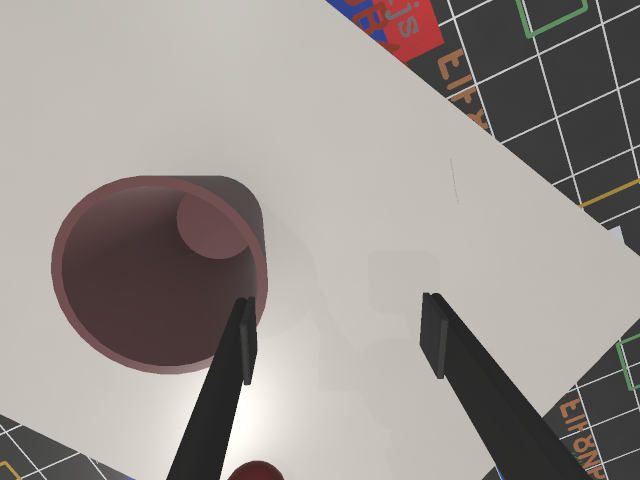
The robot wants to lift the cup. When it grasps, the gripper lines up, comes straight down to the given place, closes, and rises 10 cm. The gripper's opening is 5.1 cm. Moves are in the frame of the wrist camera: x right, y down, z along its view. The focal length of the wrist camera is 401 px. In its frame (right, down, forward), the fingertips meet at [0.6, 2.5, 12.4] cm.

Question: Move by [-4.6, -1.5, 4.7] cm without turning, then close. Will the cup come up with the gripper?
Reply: Yes.
